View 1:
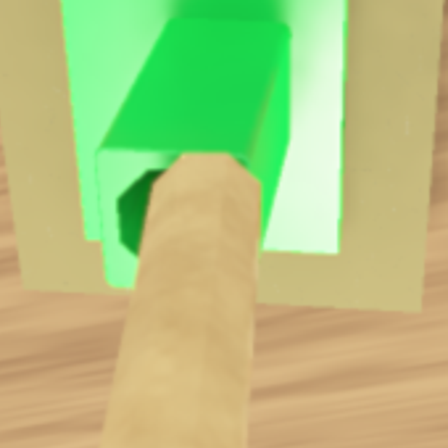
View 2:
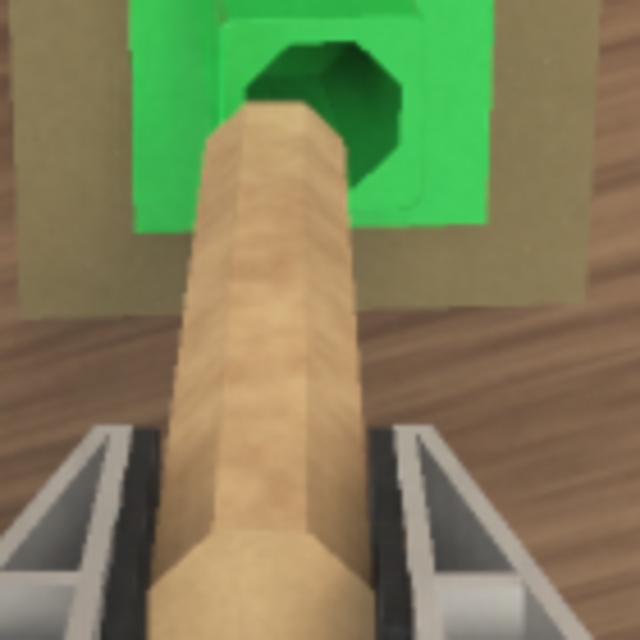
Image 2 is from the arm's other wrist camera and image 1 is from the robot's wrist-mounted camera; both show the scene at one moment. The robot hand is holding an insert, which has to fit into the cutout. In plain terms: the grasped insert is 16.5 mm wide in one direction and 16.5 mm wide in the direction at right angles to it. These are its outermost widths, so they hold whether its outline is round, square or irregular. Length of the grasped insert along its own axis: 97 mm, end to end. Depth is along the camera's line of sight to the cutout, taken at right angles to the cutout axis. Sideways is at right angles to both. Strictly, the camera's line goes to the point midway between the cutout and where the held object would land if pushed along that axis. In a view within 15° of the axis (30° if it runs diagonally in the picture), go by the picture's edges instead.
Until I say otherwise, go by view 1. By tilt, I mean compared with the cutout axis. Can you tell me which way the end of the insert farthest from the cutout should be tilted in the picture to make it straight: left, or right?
Left

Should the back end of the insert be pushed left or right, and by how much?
Left, 5.5°

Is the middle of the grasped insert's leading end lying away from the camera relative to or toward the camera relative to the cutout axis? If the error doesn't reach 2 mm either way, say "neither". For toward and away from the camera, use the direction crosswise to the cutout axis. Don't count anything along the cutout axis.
toward

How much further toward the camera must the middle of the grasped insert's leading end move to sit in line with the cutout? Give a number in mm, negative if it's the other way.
-7

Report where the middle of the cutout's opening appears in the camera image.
[175, 224]

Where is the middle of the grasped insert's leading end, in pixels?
[208, 203]

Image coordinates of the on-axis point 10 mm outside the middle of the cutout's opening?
[163, 253]

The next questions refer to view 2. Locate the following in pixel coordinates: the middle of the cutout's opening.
[322, 116]

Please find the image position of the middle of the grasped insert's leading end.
[274, 167]

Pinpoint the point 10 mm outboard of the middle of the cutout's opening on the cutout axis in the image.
[331, 147]

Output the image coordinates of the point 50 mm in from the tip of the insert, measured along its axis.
[269, 350]

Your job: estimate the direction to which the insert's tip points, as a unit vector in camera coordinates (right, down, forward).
[0.04, -0.25, 0.97]

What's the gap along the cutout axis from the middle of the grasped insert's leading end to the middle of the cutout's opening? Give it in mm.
3 mm

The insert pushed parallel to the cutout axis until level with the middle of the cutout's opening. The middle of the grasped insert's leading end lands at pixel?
[273, 159]

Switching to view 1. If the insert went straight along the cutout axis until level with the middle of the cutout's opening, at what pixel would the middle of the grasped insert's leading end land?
[210, 195]
